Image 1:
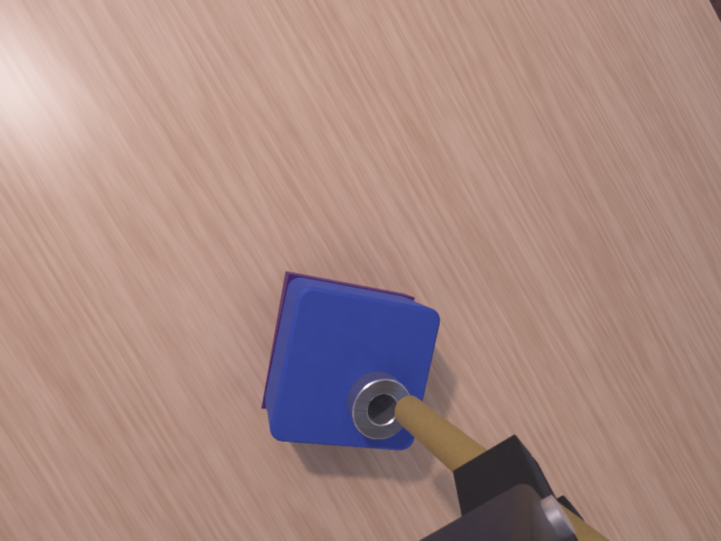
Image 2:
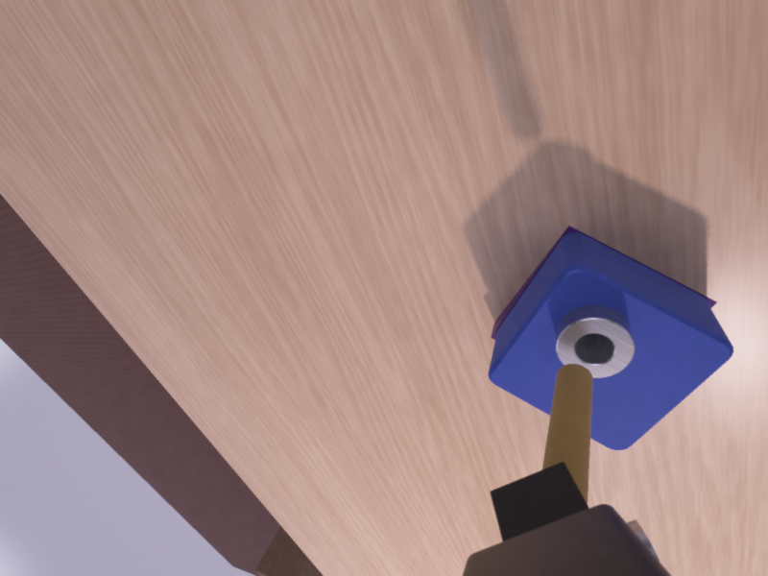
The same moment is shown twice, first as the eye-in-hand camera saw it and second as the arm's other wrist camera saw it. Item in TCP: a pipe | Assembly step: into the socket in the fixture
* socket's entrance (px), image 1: [382, 409]
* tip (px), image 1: [408, 410]
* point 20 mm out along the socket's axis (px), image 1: [404, 437]
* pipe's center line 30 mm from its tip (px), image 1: [461, 454]
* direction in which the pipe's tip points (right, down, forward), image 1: [-0.34, -0.07, 0.94]
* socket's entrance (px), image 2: [594, 349]
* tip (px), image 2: [574, 377]
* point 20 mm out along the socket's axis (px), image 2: [599, 391]
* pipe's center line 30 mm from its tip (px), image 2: [566, 455]
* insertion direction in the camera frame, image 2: [0.32, -0.44, 0.84]
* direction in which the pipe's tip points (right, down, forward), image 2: [0.39, -0.43, 0.81]
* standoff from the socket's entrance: 11.5 mm
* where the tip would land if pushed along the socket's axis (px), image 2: [573, 355]
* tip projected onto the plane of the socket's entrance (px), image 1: [395, 396]
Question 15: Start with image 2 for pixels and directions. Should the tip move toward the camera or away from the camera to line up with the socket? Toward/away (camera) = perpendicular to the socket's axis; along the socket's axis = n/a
toward
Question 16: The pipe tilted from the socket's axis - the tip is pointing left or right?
right
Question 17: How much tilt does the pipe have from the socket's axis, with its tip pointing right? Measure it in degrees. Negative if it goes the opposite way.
5
